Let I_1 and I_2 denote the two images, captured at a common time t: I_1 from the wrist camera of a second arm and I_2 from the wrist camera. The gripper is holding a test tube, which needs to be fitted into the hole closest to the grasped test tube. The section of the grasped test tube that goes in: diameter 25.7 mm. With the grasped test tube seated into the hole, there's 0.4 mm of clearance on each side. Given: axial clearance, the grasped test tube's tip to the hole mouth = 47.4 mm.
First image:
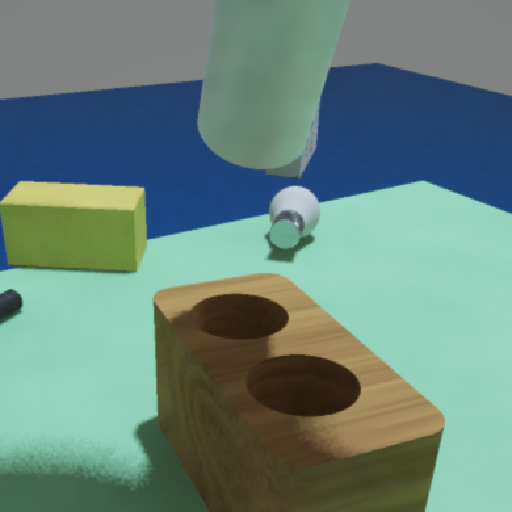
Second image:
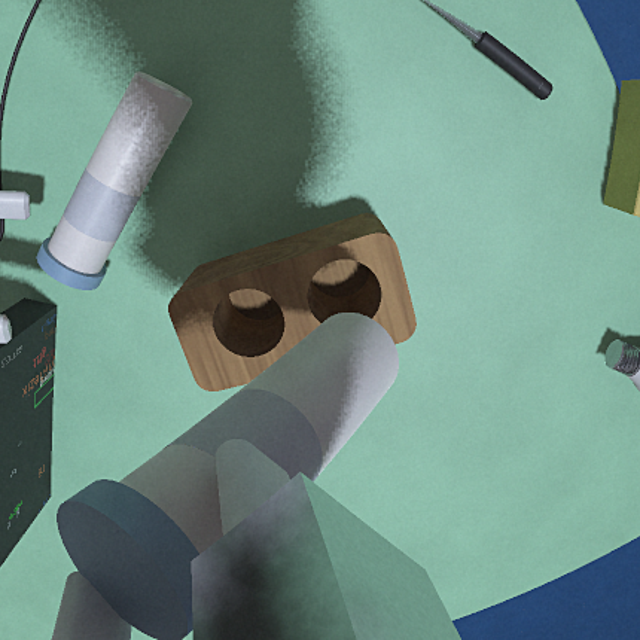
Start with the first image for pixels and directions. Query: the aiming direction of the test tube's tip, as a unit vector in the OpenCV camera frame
[-0.17, 0.48, 0.86]
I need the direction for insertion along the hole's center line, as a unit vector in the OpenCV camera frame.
[-0.04, 0.83, 0.55]
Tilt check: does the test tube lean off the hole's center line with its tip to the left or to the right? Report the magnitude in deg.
Left, 8 deg
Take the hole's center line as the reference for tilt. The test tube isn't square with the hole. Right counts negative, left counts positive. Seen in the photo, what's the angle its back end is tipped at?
-8°
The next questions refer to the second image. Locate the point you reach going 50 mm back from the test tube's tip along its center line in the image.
(255, 455)
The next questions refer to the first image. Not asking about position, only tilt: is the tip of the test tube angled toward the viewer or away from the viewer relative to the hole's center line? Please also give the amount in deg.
Away, 27 deg
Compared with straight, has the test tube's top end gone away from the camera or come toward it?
Toward
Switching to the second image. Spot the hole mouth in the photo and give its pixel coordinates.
(344, 296)
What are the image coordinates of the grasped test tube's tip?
(356, 354)
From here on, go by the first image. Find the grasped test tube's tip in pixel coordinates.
(251, 132)
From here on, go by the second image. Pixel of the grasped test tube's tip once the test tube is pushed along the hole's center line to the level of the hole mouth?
(347, 300)
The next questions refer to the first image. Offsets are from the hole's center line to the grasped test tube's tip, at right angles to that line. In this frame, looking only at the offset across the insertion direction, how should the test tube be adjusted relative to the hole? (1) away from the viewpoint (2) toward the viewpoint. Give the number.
2
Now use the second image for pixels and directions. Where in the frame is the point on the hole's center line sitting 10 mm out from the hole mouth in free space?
(346, 305)
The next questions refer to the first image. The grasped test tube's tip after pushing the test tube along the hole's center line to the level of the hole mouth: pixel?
(244, 313)
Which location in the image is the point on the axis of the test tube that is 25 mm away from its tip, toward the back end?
(273, 36)
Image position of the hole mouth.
(239, 315)
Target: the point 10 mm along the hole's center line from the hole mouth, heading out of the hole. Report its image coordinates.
(240, 280)
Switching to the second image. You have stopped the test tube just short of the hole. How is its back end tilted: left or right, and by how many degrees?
Left, 28°
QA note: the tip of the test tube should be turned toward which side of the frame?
Left
